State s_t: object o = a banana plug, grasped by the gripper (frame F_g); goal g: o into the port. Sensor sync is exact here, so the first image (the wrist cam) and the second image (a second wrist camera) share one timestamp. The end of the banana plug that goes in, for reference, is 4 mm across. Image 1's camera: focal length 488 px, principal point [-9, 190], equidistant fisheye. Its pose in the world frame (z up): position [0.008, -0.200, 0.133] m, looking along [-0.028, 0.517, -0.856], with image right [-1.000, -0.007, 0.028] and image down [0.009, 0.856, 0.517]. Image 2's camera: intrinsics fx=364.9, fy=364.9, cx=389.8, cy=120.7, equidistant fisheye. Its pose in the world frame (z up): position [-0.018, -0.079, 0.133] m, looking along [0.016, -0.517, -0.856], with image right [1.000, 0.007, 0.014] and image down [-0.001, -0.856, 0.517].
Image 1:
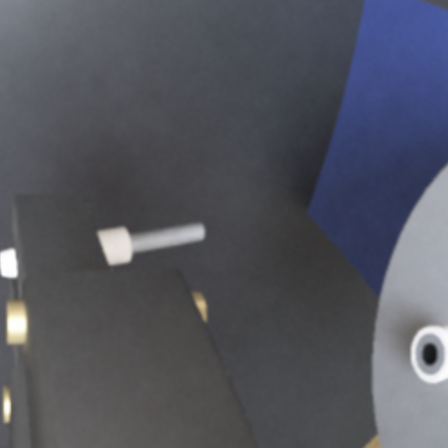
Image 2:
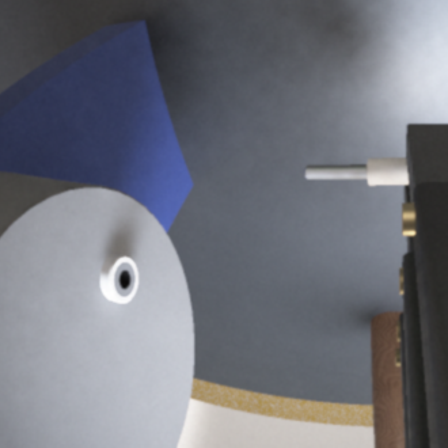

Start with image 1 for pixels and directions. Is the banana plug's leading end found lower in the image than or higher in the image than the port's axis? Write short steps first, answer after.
Tip at [202, 230], port at [429, 354]
Gap along the axis ≈ 37.1 mm
Pushed straight in, it lands at [329, 224]
Its miss has a component of 143.9 px up in the image
Scale that way ≈ 4.6 px/mm
Offset = 143.9 / 4.6 = 31.3 mm
So: Higher

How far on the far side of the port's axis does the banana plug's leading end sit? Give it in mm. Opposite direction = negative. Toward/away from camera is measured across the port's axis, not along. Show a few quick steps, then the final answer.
Image 1: tip at [202, 230], port at [429, 354]
Image 2: tip at [306, 172], port at [124, 279]
Let g be the gap along the axis, d the offset away from image 1's camera, and s the offset downward in image 1
s ≈ -31.3 mm
In image 1 it looks 39.9 mm out along the axis: 0.63 g + 0.76 d + 0.18 s = 39.9
In image 2 it looks 42.4 mm out along the axis: 0.77 g - 0.18 d - 0.61 s = 42.4
Solving: g = 37.1 mm, d = 29.2 mm
So: 29.2

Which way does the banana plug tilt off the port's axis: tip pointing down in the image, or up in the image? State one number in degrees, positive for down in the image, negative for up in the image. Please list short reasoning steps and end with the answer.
Tip at [202, 230]
30 mm back along its center line: [68, 253]
If it were straight, that would be at [67, 234]
The difference has a component of 19.1 px down in the image
At about 4.93 px/mm, that's 19.1 / 4.93 = 3.9 mm
Its back end leans asin(3.9 / 30) = 7° that way, so its tip points up in the image
So: -7
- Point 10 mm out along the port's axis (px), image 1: [399, 364]
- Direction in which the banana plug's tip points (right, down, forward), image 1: [0.99, -0.14, 0.05]
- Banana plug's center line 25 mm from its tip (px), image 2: [395, 171]
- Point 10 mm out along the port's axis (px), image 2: [158, 287]
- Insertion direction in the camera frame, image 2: [-1.00, 0.00, -0.02]
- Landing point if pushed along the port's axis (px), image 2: [190, 168]
